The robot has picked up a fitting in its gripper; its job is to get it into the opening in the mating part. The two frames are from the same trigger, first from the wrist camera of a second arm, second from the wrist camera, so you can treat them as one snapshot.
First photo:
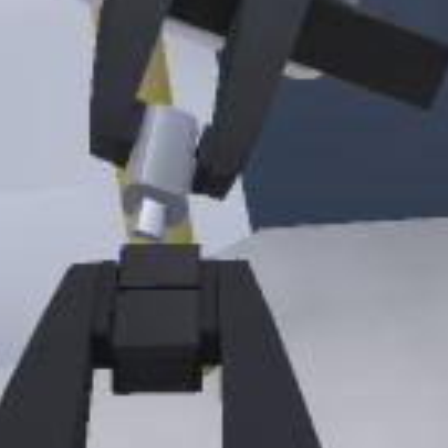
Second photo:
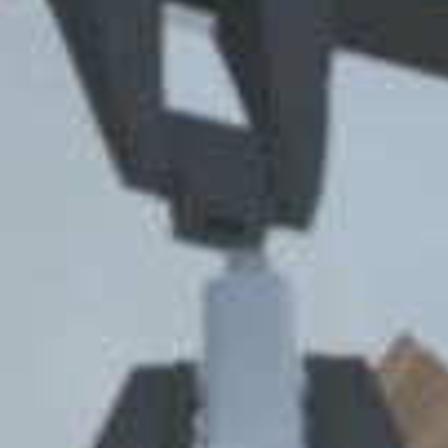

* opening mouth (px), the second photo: [223, 225]
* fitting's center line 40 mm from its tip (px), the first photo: [168, 134]
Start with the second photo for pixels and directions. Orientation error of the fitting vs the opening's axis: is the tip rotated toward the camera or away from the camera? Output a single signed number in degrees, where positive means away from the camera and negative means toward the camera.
0.5
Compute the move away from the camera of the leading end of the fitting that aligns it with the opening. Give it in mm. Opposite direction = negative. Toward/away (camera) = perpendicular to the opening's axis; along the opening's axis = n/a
-1
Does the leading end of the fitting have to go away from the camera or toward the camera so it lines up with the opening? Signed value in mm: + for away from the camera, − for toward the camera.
-1
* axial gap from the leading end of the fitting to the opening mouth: 8 mm
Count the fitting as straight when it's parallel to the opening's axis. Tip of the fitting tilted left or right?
Right
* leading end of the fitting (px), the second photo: [246, 255]
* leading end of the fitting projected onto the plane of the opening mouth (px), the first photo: [145, 263]
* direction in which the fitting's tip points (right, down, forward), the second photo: [-0.05, -0.36, 0.93]
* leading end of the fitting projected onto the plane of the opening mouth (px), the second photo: [241, 225]
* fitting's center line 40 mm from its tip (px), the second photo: [253, 433]
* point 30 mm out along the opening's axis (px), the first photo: [165, 176]
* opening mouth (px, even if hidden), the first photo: [161, 265]
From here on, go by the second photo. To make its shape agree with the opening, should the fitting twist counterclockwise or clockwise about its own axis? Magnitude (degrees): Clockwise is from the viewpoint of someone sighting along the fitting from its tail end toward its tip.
clockwise, 20.4 deg
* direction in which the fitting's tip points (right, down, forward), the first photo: [-0.03, 0.36, -0.93]
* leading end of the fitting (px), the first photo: [147, 236]
